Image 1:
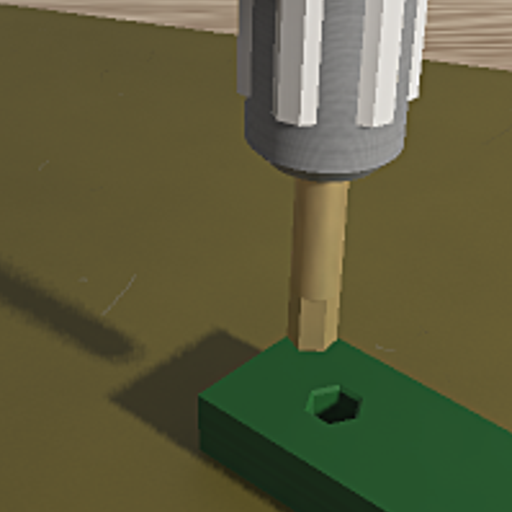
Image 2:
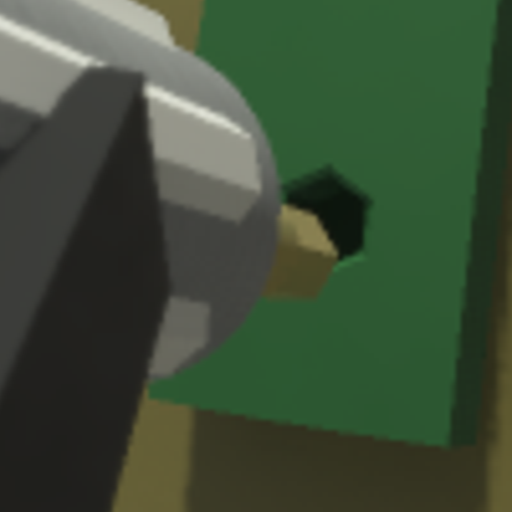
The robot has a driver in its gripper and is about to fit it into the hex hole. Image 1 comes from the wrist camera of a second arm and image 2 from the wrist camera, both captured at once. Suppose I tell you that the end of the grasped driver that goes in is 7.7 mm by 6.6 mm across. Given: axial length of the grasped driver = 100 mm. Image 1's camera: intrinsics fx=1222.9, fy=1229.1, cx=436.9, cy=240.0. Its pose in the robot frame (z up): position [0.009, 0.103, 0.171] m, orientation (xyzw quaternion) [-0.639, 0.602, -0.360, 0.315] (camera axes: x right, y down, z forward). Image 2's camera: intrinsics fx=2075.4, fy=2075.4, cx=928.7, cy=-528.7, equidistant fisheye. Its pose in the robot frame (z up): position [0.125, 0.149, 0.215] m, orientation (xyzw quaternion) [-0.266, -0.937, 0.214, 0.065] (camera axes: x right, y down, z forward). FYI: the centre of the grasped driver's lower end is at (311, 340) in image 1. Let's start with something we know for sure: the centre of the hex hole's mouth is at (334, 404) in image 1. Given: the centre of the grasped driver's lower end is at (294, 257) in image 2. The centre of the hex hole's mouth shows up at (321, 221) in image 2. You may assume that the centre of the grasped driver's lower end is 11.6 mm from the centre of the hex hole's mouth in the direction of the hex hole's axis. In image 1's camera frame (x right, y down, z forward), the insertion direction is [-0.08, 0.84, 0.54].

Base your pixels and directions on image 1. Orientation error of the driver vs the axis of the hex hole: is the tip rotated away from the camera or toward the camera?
toward
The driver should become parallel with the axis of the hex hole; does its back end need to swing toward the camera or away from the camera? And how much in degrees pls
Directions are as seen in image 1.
2° toward
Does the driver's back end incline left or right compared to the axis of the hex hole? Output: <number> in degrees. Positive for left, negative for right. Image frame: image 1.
-1
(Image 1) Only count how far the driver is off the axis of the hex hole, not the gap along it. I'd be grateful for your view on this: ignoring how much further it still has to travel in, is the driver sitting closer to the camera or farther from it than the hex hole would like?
farther
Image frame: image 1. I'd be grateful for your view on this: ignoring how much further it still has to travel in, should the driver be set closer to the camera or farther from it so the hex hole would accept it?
closer
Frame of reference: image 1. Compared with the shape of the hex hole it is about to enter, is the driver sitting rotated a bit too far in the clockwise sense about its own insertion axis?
Yes
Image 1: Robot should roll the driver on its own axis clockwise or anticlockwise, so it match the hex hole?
anticlockwise
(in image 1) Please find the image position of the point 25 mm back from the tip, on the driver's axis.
(320, 199)
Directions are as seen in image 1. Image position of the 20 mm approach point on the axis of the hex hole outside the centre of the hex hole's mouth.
(339, 302)
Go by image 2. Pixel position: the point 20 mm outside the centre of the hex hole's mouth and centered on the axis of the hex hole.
(250, 195)
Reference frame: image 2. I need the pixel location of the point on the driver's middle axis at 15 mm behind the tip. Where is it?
(227, 240)
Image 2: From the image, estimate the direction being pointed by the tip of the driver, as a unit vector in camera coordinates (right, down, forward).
[0.04, 0.43, 0.90]
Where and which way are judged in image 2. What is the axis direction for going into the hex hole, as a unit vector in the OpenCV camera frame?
[-0.01, 0.44, 0.90]
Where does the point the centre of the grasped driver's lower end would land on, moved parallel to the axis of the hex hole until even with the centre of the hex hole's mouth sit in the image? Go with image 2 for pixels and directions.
(333, 269)
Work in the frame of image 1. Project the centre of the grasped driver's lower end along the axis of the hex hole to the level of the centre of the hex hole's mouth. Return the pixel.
(309, 398)
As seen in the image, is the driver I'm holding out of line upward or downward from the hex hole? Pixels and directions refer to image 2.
downward
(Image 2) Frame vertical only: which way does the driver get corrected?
Toward the top
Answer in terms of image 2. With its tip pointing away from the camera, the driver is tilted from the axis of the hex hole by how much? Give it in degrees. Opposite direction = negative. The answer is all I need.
-2
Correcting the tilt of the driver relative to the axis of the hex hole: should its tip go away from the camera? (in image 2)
yes
